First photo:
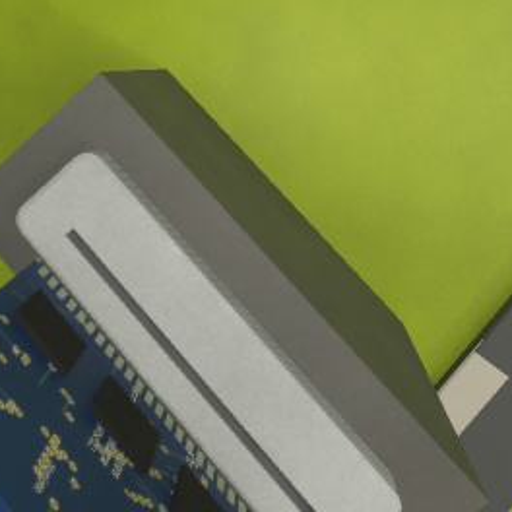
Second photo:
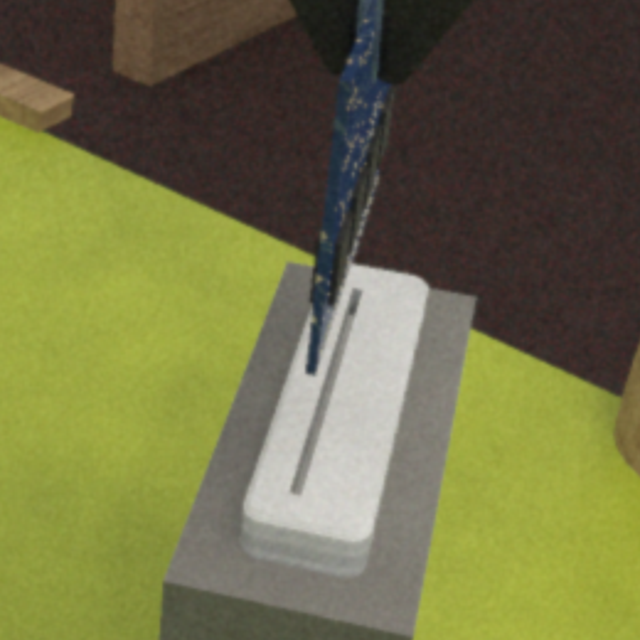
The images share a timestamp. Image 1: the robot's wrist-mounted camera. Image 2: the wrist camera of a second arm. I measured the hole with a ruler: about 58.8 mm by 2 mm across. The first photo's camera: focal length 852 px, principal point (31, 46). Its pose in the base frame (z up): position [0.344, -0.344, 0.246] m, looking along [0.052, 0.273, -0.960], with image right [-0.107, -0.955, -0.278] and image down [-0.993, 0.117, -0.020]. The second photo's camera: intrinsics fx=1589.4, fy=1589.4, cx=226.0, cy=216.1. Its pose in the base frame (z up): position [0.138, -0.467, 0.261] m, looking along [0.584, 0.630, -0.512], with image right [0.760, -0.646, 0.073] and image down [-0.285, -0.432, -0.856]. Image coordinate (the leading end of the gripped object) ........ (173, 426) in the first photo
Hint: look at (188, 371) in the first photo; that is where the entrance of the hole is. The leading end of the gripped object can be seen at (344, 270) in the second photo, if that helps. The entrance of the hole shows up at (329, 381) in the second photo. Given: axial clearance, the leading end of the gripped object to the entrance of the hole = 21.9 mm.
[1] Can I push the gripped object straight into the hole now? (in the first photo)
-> Yes. It's lined up and straight, so slide it straight in.
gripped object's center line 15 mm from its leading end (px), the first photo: (158, 477)
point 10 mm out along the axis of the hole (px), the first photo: (182, 394)
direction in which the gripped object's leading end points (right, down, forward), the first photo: [0.28, 0.02, 0.96]
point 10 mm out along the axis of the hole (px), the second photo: (336, 332)
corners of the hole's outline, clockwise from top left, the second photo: (352, 289), (362, 291), (302, 493), (289, 490)
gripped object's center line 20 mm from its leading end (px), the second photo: (358, 159)
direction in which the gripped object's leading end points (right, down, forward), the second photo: [-0.07, 0.86, 0.51]
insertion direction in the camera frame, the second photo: [-0.07, 0.86, 0.51]
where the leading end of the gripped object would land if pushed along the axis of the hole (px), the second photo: (329, 381)
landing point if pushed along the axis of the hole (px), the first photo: (188, 371)
